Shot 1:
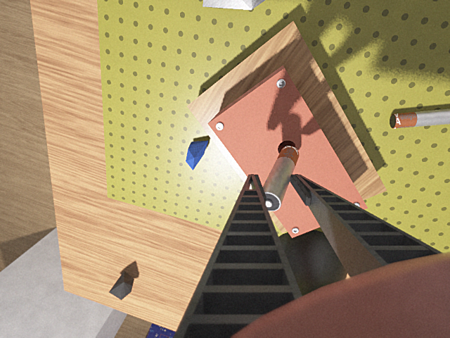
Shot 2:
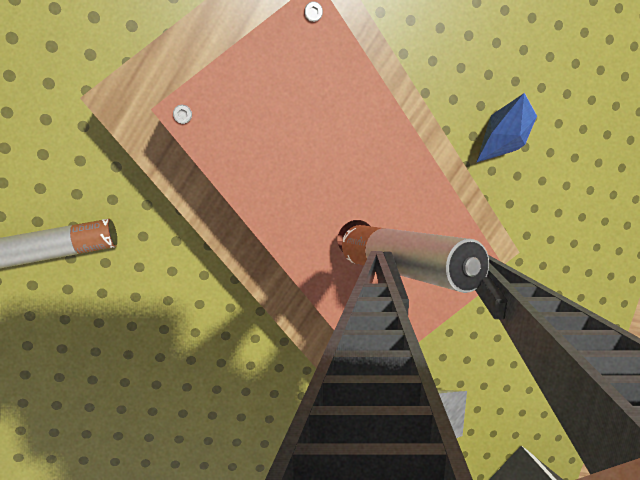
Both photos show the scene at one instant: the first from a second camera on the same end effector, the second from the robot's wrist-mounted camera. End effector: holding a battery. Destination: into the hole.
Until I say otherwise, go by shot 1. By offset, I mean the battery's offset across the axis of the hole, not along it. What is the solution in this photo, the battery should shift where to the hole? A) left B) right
A
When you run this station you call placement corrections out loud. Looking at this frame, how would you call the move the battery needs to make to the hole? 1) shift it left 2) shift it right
1
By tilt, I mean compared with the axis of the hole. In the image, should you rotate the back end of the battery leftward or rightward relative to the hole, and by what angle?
Rightward, 15°
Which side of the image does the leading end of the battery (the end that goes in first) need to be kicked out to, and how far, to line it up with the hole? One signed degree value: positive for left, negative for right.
15°
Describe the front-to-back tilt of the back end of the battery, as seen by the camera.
Leaning away from the camera
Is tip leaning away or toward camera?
toward
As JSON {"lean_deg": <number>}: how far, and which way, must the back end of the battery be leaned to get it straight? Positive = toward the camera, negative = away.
{"lean_deg": 4}
